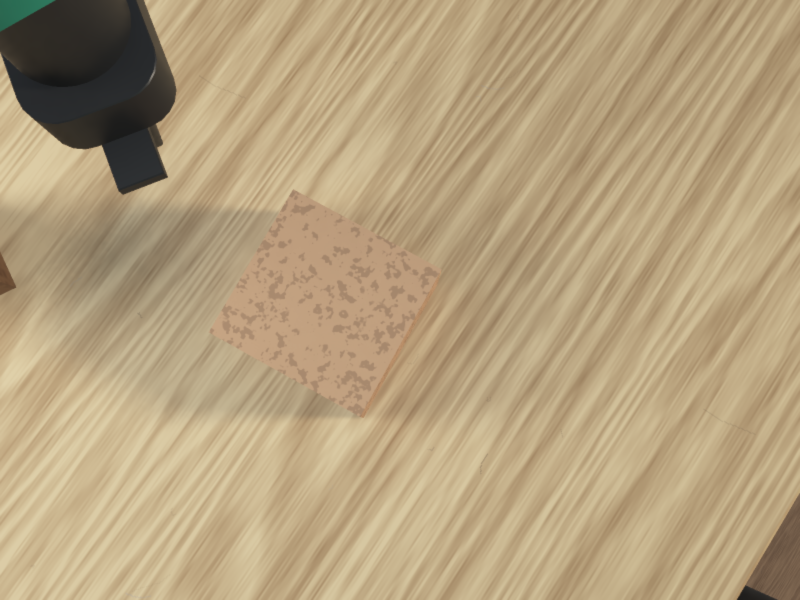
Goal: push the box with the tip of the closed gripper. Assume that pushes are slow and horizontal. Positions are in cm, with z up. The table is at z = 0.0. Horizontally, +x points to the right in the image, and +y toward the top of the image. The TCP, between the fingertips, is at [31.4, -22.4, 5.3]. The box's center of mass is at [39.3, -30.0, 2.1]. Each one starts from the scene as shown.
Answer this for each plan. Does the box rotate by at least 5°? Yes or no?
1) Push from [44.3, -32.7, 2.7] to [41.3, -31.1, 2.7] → No
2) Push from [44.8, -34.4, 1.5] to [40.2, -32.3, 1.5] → Yes
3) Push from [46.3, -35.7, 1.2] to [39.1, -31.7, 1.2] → Yes
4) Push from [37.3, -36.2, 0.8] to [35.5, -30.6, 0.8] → Yes
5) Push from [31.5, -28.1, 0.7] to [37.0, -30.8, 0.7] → Yes
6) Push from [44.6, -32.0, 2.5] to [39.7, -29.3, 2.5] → Yes
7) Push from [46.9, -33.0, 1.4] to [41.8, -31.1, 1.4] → No
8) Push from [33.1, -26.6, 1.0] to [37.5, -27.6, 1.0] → Yes
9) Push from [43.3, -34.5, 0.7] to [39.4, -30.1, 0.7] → No
